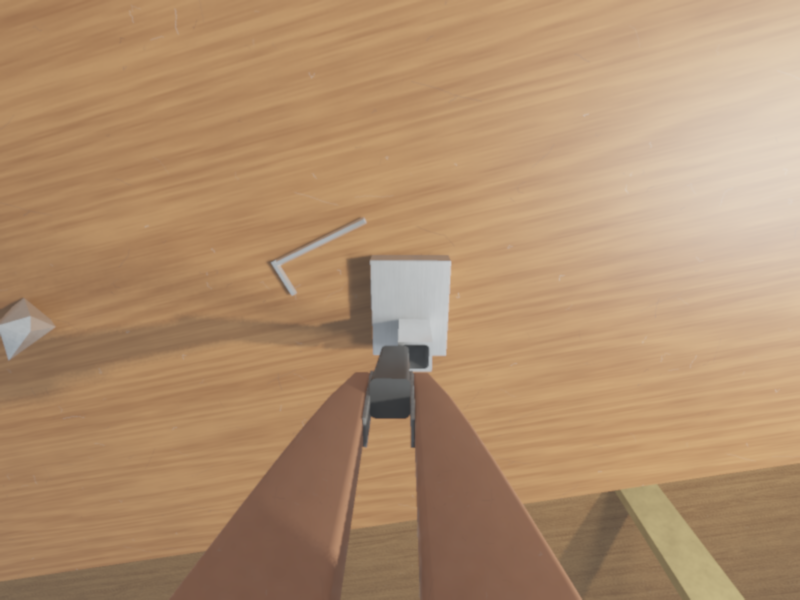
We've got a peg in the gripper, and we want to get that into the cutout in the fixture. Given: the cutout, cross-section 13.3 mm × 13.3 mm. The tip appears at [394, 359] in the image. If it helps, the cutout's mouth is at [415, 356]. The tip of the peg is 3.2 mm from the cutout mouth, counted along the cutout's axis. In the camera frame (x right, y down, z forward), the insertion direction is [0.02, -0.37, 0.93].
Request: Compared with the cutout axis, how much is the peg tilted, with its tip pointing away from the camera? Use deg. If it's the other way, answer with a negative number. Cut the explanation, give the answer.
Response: 19

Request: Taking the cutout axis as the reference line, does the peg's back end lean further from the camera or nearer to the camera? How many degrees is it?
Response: Nearer, 19 deg

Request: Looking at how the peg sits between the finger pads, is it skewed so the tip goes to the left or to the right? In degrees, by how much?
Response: 0 deg

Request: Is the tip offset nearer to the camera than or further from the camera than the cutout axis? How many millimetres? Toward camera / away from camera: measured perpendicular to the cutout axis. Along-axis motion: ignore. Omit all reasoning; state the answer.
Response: Nearer, 1 mm

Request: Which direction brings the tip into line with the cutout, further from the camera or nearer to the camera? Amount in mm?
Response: Further, 1 mm
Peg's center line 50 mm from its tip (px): [390, 392]
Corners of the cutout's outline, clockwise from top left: [401, 344], [429, 344], [428, 369], [401, 368]
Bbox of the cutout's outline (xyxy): [401, 344, 429, 369]
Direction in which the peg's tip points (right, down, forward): [0.01, -0.06, 1.00]
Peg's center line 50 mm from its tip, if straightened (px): [390, 437]
